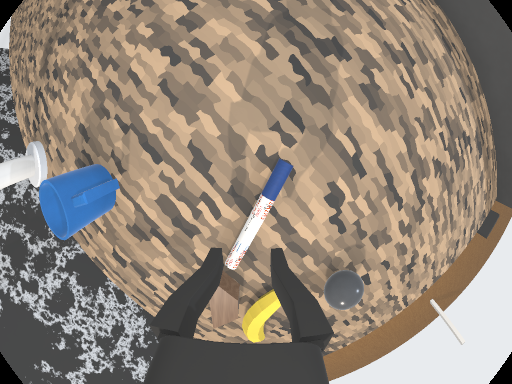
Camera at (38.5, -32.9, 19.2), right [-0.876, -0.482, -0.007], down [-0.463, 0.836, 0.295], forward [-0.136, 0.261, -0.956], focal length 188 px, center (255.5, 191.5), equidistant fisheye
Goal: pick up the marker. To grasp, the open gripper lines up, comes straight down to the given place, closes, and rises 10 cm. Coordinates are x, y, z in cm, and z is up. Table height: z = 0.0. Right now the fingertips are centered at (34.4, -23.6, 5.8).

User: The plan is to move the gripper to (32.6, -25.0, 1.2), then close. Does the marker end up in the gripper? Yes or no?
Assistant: No

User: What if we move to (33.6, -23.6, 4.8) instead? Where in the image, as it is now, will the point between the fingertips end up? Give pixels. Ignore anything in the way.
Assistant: (254, 254)

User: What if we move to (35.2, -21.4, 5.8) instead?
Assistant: (228, 270)

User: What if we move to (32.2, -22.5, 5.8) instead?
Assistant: (262, 275)

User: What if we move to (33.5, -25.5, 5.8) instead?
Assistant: (266, 246)

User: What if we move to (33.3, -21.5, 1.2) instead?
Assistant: (249, 249)

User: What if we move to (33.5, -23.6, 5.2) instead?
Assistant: (256, 258)

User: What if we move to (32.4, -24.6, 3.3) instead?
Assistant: (271, 243)

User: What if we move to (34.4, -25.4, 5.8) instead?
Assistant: (256, 243)
